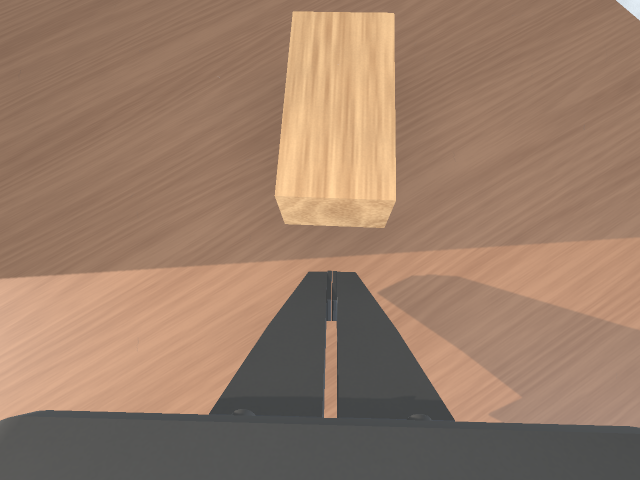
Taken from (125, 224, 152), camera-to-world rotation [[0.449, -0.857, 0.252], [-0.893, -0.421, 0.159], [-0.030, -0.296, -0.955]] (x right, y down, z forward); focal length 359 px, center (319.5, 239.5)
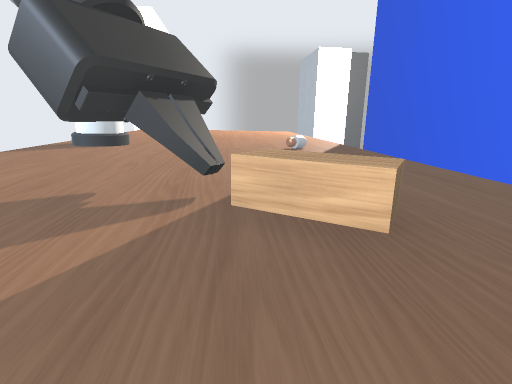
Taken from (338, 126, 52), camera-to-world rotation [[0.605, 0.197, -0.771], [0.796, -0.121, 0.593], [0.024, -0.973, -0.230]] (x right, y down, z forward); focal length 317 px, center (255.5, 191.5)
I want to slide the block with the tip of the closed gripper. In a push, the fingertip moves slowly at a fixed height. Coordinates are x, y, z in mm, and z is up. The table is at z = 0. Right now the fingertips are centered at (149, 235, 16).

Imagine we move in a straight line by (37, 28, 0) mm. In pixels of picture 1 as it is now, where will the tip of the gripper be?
(310, 174)

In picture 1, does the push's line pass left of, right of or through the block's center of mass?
Left of it

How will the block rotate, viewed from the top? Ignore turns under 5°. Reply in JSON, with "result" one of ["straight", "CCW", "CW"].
{"result": "CW"}

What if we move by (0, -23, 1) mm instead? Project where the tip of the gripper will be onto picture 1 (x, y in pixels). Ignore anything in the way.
(386, 306)

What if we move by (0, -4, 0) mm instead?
(340, 284)

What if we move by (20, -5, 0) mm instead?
(365, 241)

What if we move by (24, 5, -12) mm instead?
(347, 231)
